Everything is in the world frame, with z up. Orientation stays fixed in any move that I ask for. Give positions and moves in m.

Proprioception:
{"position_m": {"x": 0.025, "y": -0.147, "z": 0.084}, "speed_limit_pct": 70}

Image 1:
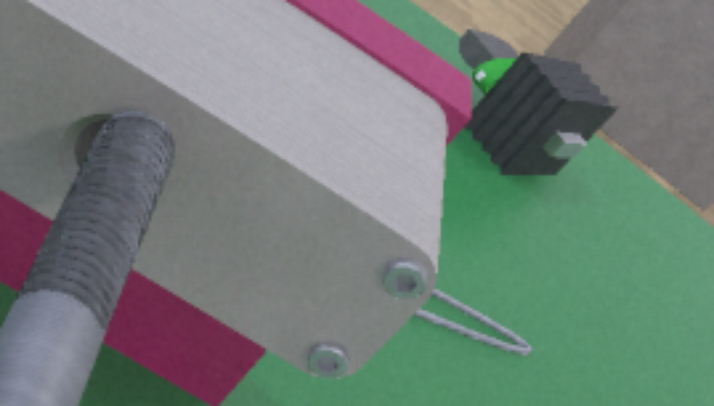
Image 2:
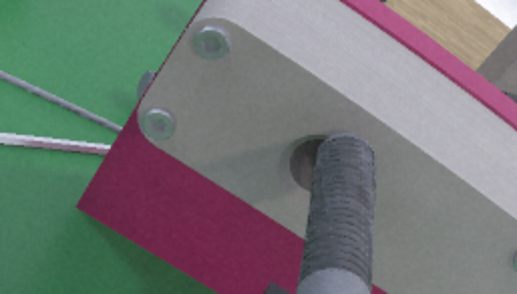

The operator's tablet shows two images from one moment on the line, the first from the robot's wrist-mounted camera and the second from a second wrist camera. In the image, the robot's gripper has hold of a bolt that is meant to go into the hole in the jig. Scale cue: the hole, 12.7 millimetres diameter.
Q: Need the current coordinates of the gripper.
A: {"x": 0.025, "y": -0.147, "z": 0.084}
